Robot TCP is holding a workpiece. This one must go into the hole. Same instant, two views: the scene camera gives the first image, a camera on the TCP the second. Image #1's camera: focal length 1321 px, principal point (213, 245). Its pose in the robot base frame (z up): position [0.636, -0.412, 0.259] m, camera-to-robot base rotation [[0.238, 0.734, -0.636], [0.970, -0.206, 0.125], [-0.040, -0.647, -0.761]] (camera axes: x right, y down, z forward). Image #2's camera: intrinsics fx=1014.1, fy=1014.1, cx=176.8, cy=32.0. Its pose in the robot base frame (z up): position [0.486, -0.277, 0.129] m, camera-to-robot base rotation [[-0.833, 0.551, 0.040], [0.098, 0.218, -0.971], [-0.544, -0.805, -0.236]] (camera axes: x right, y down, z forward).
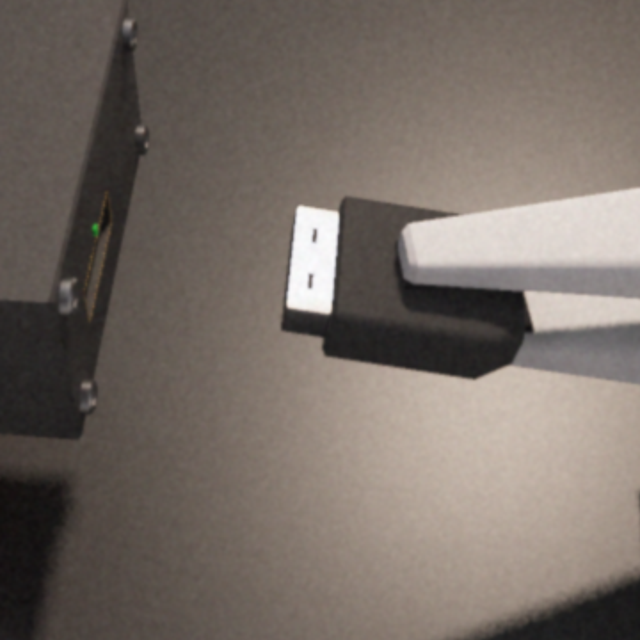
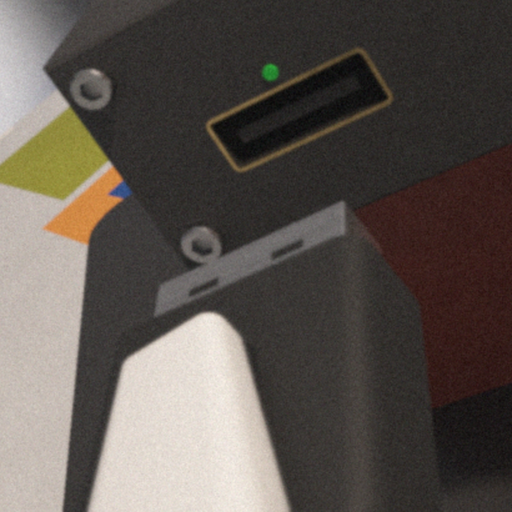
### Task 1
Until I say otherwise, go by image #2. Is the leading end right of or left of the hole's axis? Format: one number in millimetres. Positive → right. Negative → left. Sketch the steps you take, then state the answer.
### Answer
Leading end at (267, 266), hole at (297, 112)
Gap along the axis ≈ 33.7 mm
Pushed straight in, it lands at (297, 112)
Its miss has a component of 0.0 px left
Scale that way ≈ 7.64 px/mm
Offset = 0.0 / 7.64 = 0.0 mm
Final answer: 0.0
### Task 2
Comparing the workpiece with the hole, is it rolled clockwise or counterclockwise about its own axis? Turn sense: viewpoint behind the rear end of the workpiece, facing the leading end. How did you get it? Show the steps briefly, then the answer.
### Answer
Across its leading end, its midline runs from (178, 305) to (363, 223)
Matched to the hole, that would run from (176, 303) to (365, 225)
So it's rolled about 2° counterclockwise
Final answer: counterclockwise
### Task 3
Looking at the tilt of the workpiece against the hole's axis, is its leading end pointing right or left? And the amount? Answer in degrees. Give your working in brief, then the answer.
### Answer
Leading end at (267, 266)
10 mm back along its center line: (262, 341)
If it were straight, that would be at (254, 331)
The difference has a component of 9.7 px right
At about 10.8 px/mm, that's 9.7 / 10.8 = 0.9 mm
Its rear end leans asin(0.9 / 10) = 5° that way, so its leading end points left
Final answer: 5 deg left
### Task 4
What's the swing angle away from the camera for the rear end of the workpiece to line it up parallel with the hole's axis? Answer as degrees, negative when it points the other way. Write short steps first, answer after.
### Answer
If it were straight, the workpiece would be seen about 37° from end-on
It's seen about 44° from end-on
Its rear end leans 44 - 37 = 7° away from the camera, so its leading end points towards the camera
Final answer: -7
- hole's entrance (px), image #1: (98, 255)
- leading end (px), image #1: (288, 267)
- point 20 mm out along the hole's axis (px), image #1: (210, 262)
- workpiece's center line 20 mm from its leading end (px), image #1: (402, 285)
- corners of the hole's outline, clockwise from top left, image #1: (107, 192), (111, 220), (89, 320), (84, 293)
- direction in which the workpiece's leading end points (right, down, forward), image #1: [-0.99, -0.16, 0.00]
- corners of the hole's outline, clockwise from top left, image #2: (208, 125), (359, 50), (390, 99), (239, 169)
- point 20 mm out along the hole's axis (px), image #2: (281, 194)
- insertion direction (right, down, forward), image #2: [0.20, -0.40, 0.90]
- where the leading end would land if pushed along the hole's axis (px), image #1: (98, 255)
